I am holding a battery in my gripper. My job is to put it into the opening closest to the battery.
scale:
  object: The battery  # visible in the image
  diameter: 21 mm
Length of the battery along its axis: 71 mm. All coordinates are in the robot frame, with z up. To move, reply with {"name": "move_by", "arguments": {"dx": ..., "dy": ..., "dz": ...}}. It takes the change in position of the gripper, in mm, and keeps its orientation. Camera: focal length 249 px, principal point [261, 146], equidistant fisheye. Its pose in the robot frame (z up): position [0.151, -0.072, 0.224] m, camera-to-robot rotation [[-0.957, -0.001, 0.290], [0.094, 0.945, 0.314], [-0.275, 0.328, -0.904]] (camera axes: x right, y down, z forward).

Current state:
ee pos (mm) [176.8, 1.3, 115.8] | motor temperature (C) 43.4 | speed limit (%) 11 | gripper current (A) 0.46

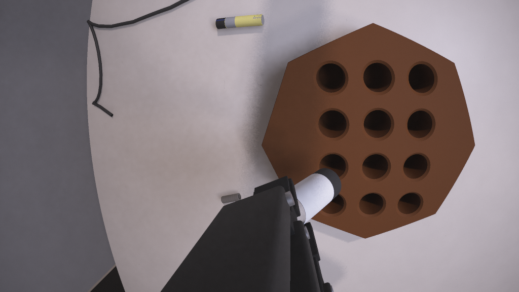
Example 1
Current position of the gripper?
[176.8, 1.3, 115.8]

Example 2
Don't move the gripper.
{"name": "move_by", "arguments": {"dx": 0.0, "dy": 0.0, "dz": 0.0}}

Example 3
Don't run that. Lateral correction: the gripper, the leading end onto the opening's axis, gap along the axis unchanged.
{"name": "move_by", "arguments": {"dx": -2.9, "dy": 4.4, "dz": 0.0}}
